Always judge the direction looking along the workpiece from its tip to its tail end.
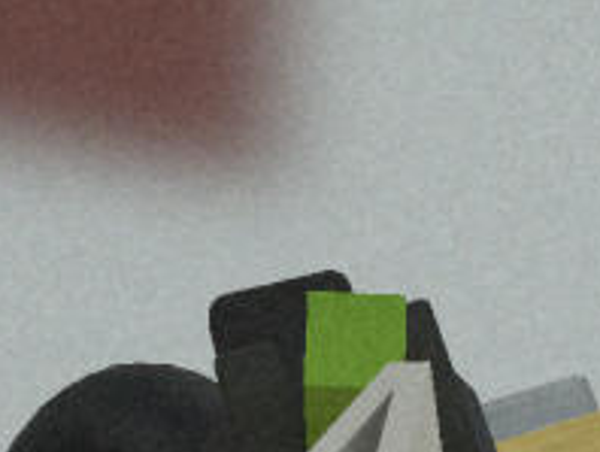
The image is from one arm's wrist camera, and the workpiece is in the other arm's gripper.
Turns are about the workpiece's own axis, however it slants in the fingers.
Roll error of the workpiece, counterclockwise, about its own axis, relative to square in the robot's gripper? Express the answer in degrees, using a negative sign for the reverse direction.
-19.0
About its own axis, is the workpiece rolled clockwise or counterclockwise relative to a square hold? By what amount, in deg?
Clockwise, 19.0°
